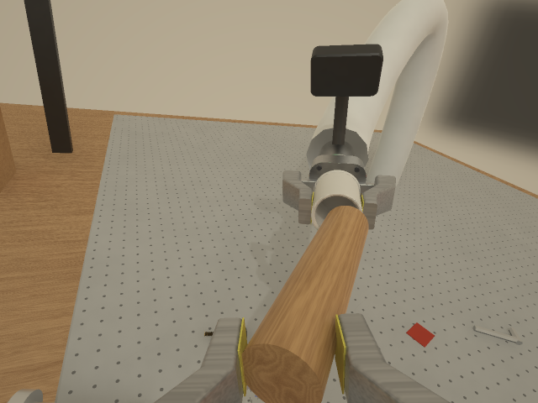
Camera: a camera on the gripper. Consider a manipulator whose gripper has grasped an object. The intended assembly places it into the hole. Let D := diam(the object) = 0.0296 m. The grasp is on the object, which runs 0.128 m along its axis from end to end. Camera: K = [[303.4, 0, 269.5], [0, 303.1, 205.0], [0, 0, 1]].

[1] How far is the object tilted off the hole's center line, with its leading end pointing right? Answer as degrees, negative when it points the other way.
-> 11

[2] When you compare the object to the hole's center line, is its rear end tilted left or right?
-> left

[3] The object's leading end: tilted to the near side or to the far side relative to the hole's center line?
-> far side

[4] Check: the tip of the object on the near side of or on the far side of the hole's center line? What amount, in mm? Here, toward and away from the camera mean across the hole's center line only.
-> 1.2 mm to the far side

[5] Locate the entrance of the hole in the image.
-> (336, 216)

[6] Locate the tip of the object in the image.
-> (346, 225)

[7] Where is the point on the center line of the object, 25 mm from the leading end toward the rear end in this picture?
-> (339, 241)

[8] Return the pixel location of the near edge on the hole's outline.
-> (335, 196)

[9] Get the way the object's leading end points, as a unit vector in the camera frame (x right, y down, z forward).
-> [0.39, -0.35, 0.85]

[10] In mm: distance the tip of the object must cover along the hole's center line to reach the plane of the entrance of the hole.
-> 11.5 mm

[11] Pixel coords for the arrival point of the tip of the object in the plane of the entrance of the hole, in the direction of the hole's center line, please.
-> (345, 218)
